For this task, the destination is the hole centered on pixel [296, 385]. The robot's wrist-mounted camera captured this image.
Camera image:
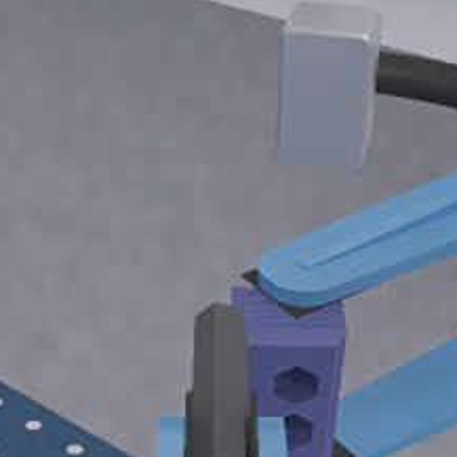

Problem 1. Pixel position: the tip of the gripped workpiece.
(220, 323)
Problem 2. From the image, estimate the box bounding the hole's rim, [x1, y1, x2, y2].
[273, 367, 318, 404]
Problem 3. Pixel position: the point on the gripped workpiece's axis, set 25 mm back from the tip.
(220, 433)
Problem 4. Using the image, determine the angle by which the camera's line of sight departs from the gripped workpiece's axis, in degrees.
36 degrees
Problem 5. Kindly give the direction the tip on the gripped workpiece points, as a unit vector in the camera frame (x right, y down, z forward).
[-0.03, -0.62, 0.79]
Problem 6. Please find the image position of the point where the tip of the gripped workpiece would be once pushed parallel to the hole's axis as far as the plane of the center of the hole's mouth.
(220, 243)
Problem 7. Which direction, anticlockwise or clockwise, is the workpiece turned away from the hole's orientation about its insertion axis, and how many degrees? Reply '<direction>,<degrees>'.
anticlockwise,13
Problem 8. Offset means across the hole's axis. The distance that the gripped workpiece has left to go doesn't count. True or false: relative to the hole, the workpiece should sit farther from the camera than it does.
True
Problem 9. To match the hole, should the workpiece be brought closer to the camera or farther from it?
Farther
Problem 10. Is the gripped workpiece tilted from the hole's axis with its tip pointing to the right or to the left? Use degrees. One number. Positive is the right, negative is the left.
0
